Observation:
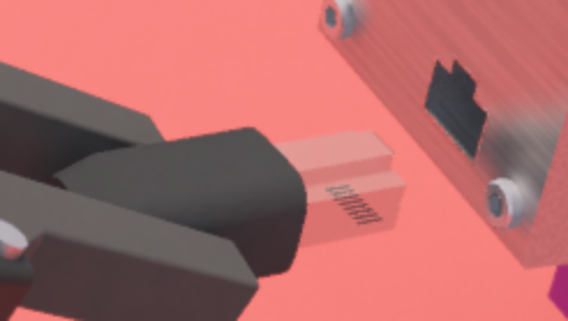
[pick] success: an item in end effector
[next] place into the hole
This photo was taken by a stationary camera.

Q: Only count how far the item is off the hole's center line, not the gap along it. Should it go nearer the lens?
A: Yes
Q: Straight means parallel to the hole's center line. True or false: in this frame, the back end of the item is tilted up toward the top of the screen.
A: False
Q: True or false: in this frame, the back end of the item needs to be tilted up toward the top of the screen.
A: True
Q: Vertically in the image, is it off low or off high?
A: Low
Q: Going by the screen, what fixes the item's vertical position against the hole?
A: Bring it higher
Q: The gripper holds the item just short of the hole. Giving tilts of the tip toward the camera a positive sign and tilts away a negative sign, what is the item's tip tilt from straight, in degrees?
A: -4.0°
